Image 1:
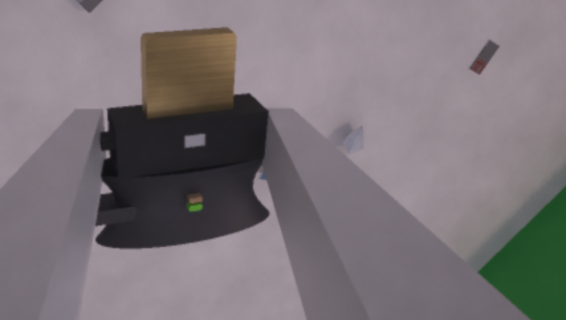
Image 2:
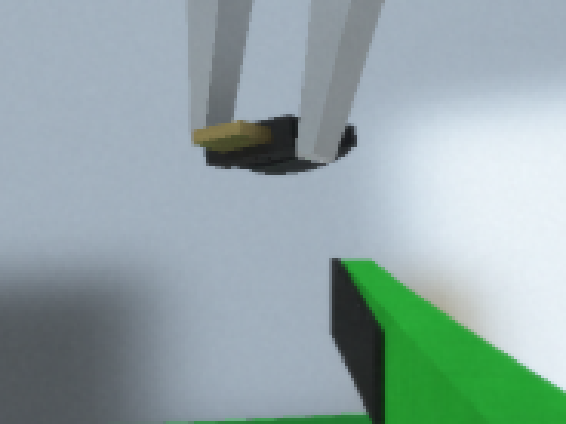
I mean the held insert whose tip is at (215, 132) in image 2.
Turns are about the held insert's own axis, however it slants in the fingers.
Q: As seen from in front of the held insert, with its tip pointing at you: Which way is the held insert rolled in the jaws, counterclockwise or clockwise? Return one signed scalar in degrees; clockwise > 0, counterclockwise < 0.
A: -14.7
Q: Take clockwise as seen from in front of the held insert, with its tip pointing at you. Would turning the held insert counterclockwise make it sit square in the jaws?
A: No
